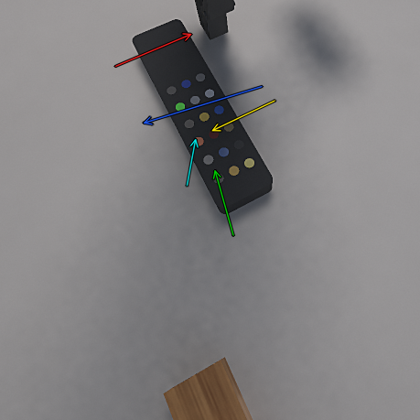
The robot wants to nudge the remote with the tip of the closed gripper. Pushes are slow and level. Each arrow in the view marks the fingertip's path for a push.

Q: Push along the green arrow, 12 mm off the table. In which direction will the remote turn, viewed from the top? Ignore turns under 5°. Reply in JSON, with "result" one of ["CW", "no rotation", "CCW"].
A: {"result": "no rotation"}
